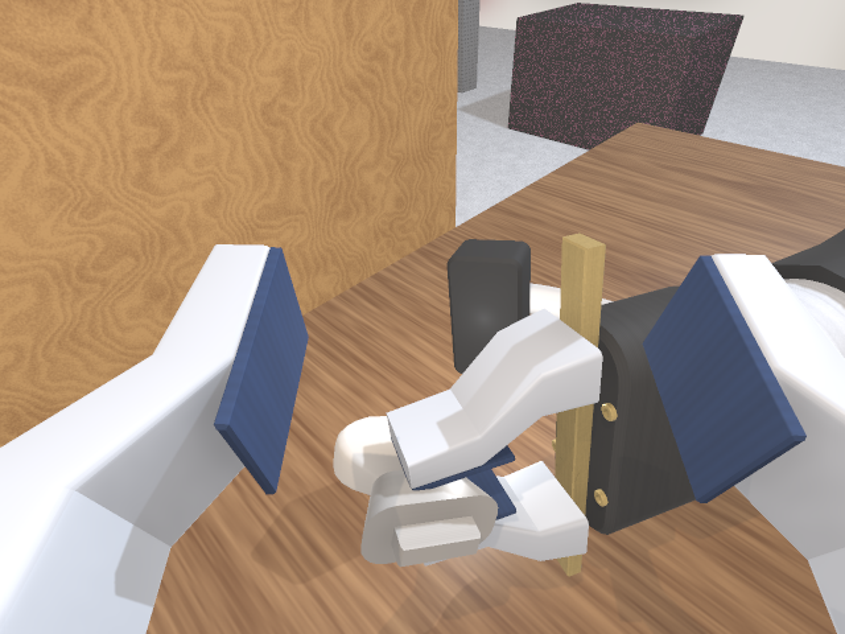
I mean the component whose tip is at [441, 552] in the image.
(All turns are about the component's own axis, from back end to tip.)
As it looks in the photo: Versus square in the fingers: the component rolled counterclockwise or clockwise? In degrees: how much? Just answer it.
clockwise, 16°
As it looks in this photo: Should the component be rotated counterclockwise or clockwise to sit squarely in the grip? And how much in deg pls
counterclockwise, 16°
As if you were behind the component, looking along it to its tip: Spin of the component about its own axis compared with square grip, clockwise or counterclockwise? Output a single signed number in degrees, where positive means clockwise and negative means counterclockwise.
-16
